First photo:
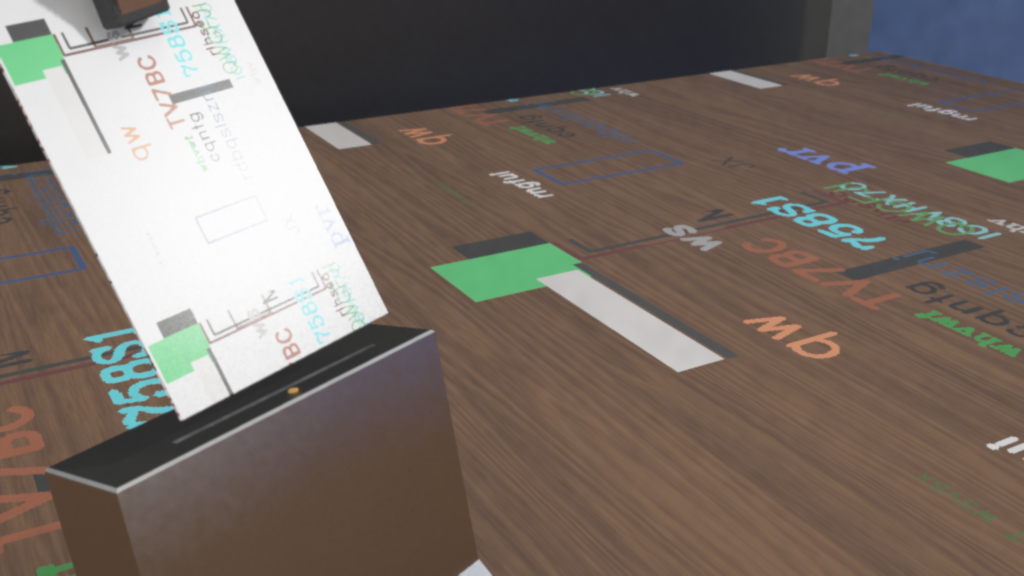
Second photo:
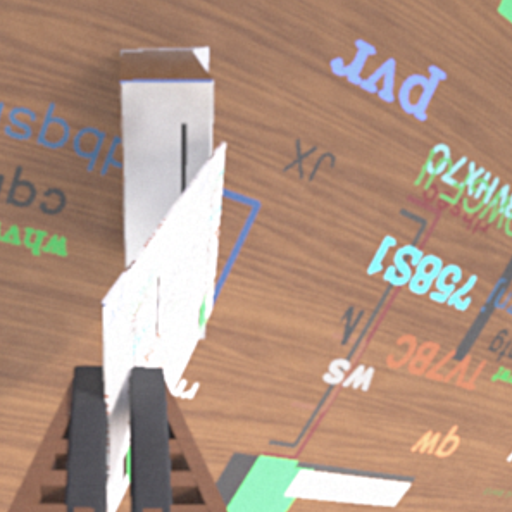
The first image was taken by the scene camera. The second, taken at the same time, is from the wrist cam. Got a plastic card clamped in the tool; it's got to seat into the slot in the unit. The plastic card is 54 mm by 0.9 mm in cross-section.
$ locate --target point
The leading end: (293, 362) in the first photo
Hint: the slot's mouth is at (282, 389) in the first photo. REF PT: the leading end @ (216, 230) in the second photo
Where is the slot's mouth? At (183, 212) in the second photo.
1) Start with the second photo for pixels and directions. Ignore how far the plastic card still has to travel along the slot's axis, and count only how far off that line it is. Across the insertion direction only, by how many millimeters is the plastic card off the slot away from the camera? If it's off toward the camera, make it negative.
+4.7 mm
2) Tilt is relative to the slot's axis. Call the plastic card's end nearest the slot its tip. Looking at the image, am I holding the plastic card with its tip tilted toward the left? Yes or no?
No
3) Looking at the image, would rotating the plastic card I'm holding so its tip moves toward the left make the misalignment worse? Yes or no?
No
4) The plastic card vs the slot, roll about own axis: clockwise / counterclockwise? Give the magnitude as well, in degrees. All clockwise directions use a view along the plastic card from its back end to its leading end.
clockwise, 2 degrees
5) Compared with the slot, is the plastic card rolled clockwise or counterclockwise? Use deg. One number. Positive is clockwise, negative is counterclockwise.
+2
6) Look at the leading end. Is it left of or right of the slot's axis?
right
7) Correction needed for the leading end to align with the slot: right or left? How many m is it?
left, 0.0082 m
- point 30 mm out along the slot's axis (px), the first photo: (250, 253)
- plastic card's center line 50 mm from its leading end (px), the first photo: (180, 139)
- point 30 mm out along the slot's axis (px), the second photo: (192, 256)
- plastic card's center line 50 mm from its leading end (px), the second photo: (165, 322)
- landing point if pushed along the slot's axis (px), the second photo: (213, 220)
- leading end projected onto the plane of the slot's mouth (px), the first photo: (301, 398)
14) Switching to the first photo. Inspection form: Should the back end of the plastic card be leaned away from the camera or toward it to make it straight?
The back end should be leaned 15° toward the camera.
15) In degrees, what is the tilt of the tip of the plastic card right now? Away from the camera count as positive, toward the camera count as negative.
-15°
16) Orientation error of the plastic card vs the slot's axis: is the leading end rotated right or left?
right
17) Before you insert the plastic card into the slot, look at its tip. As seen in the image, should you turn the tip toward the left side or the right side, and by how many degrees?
The left side, 13 degrees
